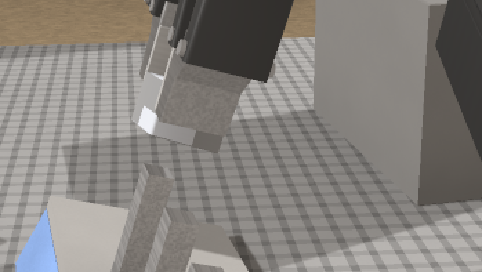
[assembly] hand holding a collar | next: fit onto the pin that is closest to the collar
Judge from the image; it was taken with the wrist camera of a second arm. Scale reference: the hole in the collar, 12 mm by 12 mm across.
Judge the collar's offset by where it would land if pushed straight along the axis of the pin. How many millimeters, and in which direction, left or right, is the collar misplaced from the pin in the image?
1.2 mm, right

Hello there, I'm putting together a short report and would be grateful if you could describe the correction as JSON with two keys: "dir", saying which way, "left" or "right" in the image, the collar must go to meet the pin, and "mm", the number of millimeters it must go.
{"dir": "left", "mm": 1.2}

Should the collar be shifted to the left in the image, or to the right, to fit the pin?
It should be shifted to the left.

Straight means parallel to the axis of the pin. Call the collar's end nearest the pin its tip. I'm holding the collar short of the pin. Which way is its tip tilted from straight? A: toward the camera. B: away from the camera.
A

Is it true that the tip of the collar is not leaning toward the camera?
No
